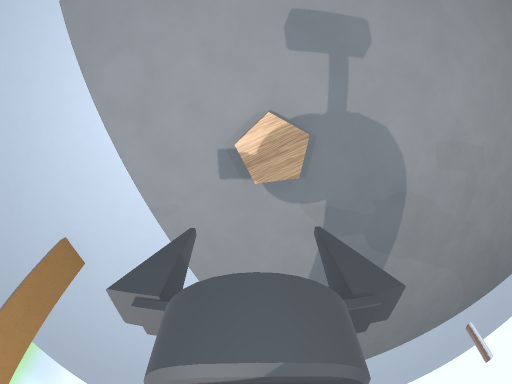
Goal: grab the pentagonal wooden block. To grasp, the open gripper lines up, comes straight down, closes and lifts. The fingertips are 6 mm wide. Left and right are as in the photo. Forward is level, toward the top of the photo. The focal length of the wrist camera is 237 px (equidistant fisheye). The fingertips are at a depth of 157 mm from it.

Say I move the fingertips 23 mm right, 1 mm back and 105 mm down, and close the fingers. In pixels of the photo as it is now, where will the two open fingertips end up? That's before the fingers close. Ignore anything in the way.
(238, 177) and (312, 176)

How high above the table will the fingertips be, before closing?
7 mm

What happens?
It's held firmly, and lifts cleanly.

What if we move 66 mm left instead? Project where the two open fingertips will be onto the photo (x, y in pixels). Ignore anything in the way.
(115, 227) and (217, 230)

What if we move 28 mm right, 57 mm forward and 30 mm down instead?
(237, 138) and (349, 140)

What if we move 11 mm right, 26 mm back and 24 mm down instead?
(218, 241) and (316, 239)

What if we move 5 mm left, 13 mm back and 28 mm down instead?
(199, 225) and (298, 224)

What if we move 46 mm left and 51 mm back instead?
(152, 278) and (247, 283)

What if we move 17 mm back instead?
(199, 251) and (311, 249)

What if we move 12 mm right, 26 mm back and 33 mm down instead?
(221, 235) and (315, 233)

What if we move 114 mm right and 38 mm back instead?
(346, 268) and (423, 257)
